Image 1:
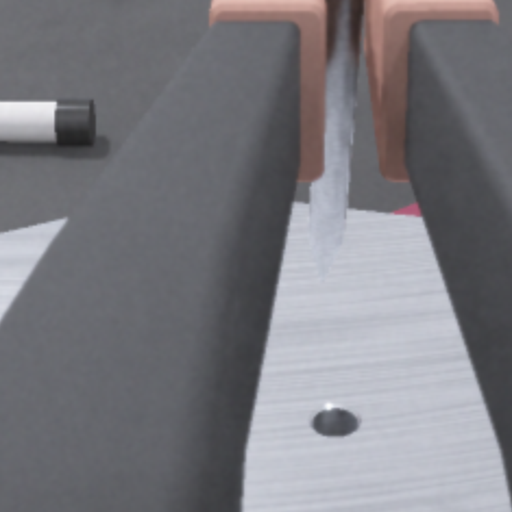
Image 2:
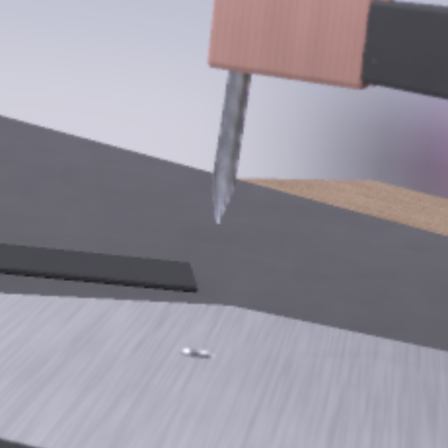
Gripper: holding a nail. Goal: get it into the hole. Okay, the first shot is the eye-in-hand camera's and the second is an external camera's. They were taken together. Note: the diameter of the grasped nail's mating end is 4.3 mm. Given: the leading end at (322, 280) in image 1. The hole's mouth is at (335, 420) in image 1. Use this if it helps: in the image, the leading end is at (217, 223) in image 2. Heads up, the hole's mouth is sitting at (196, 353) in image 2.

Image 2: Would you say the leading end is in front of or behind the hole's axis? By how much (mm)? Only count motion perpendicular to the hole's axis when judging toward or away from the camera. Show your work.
Image 2: leading end at (217, 223), hole at (196, 353)
Image 1: leading end at (322, 280), hole at (335, 420)
Let g be the gap along the axis, d the offset away from image 2's camera, and s the offset to the right in image 2
s ≈ 1.2 mm
In image 2 it looks 24.5 mm out along the axis: 0.98 g + 0.22 d = 24.5
In image 1 it looks -1.8 mm across the axis (right is positive): 0.96 d + 0.27 s = -1.8
Solving: g = 25.5 mm, d = -2.2 mm
Answer: in front, 2.2 mm

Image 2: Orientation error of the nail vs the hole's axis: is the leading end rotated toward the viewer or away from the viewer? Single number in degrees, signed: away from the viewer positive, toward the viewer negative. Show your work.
If it were straight, the nail would be seen about 82° from end-on
It's seen about 84° from end-on
Its upper end leans 84 - 82 = 2° away from the viewer, so its leading end points toward the viewer
Answer: -2
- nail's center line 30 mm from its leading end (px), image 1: (339, 62)
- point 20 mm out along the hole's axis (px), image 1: (337, 307)
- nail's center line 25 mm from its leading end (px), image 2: (237, 89)
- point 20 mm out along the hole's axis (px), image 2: (207, 250)
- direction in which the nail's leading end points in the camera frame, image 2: [-0.17, 0.97, 0.15]
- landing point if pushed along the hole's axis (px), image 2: (202, 356)
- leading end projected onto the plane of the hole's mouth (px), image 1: (321, 428)
